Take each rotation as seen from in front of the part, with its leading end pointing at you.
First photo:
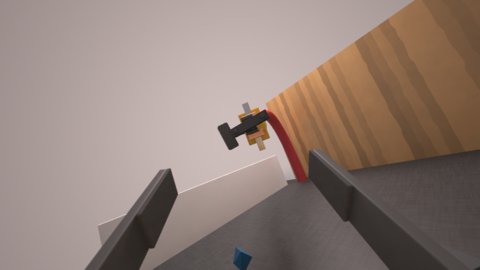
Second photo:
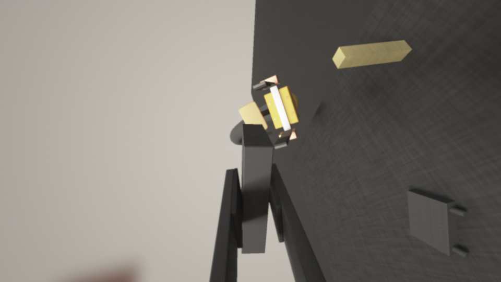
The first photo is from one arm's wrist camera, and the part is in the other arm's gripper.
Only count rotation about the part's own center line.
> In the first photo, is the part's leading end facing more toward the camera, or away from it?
toward

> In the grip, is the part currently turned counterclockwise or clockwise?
counterclockwise

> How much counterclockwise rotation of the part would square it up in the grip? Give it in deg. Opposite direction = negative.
-8.6
